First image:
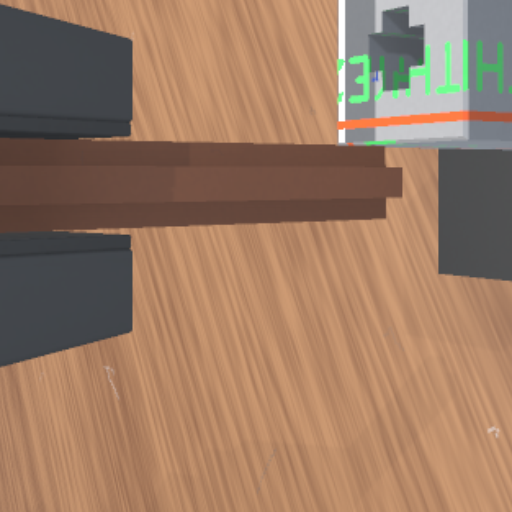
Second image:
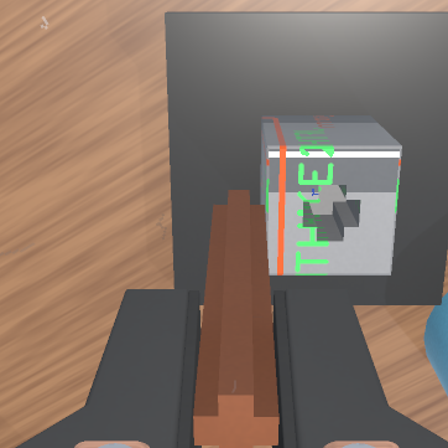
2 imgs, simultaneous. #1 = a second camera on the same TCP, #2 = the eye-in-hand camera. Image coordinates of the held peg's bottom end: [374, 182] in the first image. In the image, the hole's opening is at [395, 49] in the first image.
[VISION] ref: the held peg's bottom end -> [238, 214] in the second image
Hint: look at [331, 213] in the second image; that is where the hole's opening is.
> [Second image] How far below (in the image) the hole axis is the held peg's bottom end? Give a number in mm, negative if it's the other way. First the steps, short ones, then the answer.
Leading end at [238, 214], hole at [331, 213]
Gap along the axis ≈ 2.9 mm
Pushed straight in, it lands at [238, 210]
Its miss has a component of 3.0 px toward the top of the picture
Scale that way ≈ 5.72 px/mm
Offset = 3.0 / 5.72 = 0.5 mm
Answer: -0.5
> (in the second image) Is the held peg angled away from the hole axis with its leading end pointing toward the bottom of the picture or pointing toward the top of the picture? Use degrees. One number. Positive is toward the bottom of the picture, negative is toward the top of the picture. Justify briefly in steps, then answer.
Leading end at [238, 214]
50 mm back along its center line: [236, 363]
If it were straight, that would be at [239, 326]
The difference has a component of 37.7 px toward the bottom of the picture
At about 8.02 px/mm, that's 37.7 / 8.02 = 4.7 mm
Its back end leans asin(4.7 / 50) = 5° that way, so its leading end points toward the top of the picture
Answer: -5
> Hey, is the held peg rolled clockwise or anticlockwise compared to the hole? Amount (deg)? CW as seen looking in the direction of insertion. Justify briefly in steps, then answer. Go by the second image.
Across its leading end, its midline runs from [213, 214] to [264, 214]
Matched to the hole, that would run from [213, 214] to [264, 214]
So it's rolled about 0°
Answer: 0°
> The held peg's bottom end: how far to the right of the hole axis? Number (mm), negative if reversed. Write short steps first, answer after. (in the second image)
Leading end at [238, 214], hole at [331, 213]
Gap along the axis ≈ 2.9 mm
Pushed straight in, it lands at [238, 210]
Its miss has a component of 92.6 px to the left
Scale that way ≈ 5.78 px/mm
Offset = 92.6 / 5.78 = 16.0 mm
Answer: -16.0
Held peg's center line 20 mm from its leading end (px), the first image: [245, 183]
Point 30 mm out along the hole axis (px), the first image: [181, 32]
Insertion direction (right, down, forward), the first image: [0.87, 0.00, 0.49]
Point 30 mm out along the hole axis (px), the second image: [353, 267]
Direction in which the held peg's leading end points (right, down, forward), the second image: [0.01, -0.51, 0.86]
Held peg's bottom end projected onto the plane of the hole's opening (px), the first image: [392, 182]
